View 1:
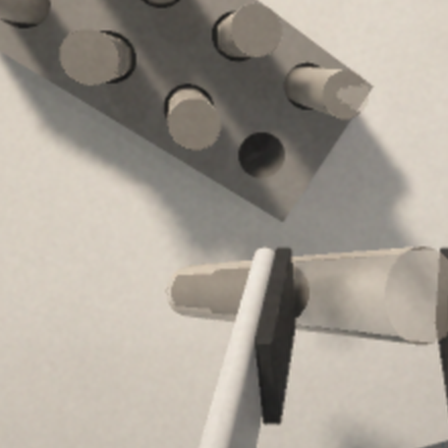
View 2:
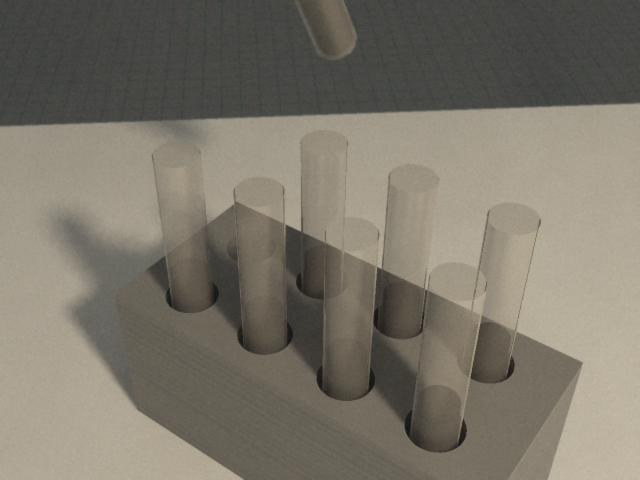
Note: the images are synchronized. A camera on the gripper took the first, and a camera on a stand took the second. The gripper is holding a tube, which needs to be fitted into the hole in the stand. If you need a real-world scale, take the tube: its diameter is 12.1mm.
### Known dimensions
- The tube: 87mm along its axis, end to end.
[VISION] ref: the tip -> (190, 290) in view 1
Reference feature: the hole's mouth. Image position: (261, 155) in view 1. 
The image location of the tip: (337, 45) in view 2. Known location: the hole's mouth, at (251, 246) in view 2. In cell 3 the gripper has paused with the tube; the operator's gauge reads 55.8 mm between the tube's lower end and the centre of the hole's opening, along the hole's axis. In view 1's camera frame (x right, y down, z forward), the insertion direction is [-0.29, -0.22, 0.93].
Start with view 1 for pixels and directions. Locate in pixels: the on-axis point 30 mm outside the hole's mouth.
(276, 171)

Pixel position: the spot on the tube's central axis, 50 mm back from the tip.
(287, 292)

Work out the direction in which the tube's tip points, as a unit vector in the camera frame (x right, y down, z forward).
[-0.56, 0.11, 0.82]

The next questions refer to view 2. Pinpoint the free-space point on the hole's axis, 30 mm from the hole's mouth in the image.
(247, 165)

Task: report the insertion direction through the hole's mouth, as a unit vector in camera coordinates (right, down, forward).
[-0.01, 0.77, 0.63]

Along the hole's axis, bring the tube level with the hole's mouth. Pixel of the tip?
(333, 202)

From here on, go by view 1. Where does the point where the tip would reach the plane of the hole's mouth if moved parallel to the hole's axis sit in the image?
(185, 230)

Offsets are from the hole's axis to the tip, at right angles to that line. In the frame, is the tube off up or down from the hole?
down

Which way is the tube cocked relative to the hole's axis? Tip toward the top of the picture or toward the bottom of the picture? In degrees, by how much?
Down, 16.8°

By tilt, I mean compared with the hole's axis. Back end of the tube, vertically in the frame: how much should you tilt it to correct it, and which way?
16.8°, down

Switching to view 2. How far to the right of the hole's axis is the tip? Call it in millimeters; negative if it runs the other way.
26.0

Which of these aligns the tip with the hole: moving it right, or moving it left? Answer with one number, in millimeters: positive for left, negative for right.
26.0
